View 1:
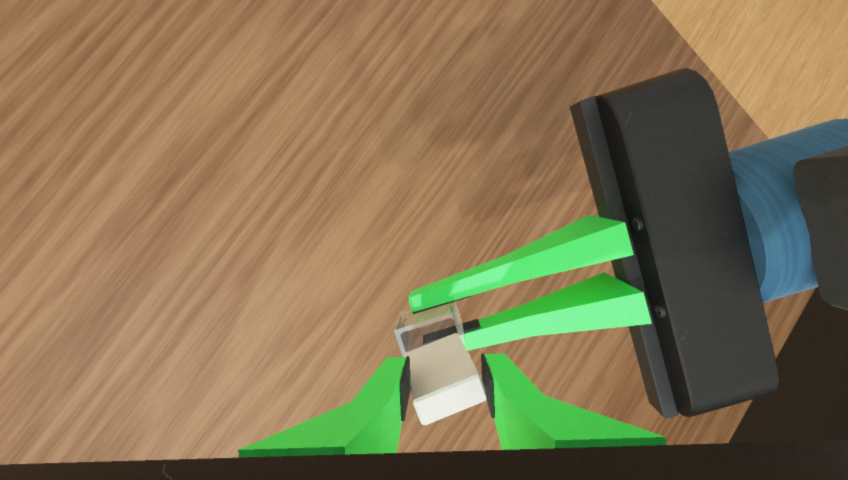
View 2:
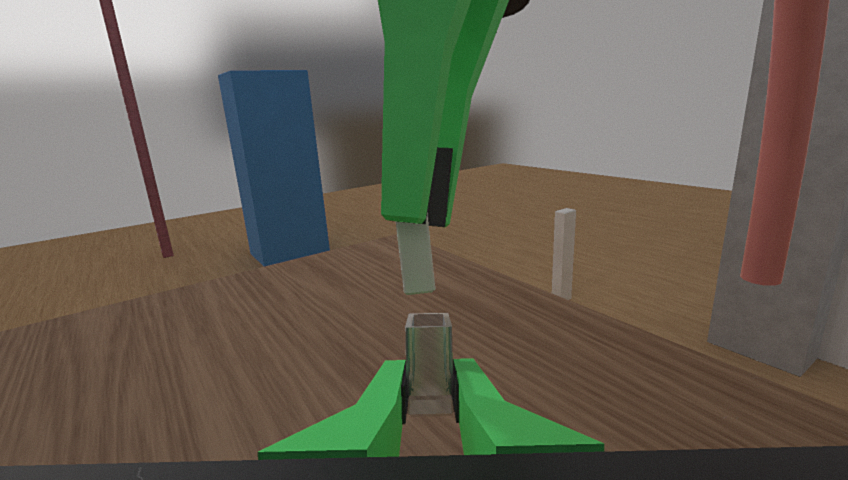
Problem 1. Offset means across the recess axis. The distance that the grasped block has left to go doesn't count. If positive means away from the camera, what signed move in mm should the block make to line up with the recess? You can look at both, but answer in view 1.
-2 mm

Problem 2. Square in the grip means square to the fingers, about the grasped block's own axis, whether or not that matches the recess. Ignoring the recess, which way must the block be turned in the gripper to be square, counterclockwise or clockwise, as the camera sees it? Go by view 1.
It must be turned clockwise in the gripper.

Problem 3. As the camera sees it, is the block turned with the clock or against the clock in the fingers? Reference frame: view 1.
against

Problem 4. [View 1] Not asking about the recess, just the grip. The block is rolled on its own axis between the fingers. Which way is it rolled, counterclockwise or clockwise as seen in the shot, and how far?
Counterclockwise, 17°

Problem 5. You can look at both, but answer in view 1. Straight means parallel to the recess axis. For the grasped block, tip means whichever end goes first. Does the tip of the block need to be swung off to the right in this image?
Yes.

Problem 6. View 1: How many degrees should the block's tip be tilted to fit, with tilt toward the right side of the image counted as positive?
9°

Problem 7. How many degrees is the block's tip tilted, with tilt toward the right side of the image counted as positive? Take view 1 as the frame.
-9°

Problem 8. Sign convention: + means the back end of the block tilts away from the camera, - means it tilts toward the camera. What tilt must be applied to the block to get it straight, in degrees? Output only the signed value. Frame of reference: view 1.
-2

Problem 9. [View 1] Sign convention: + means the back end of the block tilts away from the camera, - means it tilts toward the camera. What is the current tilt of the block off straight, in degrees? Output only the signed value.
+2

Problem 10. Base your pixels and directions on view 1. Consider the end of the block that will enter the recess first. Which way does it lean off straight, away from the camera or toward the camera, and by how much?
Toward the camera, 2°

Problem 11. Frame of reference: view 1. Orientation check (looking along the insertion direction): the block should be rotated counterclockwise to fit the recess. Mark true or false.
False

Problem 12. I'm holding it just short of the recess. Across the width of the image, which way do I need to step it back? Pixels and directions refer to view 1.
To the left.
